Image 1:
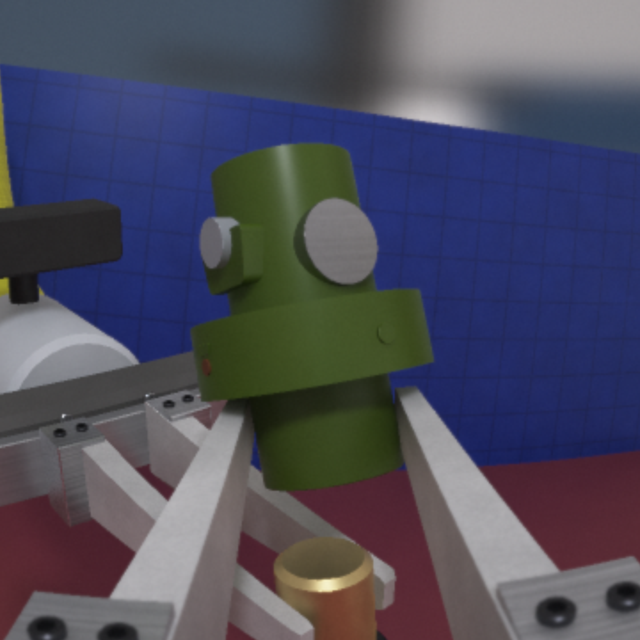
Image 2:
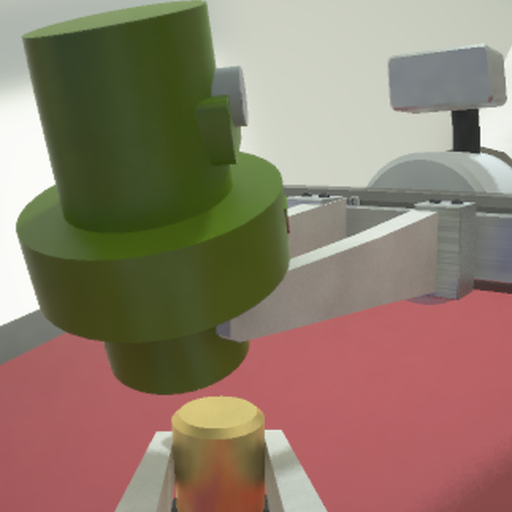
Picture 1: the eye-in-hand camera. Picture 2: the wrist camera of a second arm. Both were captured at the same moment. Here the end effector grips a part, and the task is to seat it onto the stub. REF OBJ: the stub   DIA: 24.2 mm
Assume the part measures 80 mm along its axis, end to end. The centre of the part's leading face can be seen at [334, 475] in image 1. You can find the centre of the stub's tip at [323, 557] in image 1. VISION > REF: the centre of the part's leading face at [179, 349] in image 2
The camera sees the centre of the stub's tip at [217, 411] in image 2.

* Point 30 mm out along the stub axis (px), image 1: [315, 450]
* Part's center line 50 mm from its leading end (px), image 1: [299, 279]
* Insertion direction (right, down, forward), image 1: [0.06, 1.00, -0.02]
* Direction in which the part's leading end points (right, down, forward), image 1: [0.17, 0.93, -0.32]
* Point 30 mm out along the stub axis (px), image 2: [214, 300]
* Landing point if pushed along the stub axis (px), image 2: [182, 418]
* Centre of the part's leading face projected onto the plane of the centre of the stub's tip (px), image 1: [338, 538]
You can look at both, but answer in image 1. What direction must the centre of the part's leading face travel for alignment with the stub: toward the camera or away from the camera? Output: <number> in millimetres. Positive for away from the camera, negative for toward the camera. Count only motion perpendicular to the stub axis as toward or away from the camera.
-8.8
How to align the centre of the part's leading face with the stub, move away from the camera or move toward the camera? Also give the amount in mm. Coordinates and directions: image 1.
Toward, 8.8 mm
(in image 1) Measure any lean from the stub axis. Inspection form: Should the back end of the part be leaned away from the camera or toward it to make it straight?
The back end should be leaned 17° toward the camera.
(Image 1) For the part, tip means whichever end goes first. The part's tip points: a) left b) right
b
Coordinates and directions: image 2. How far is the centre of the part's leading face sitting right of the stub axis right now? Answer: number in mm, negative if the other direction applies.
-9.1
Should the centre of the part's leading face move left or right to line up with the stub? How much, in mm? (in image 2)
Right, 9.1 mm
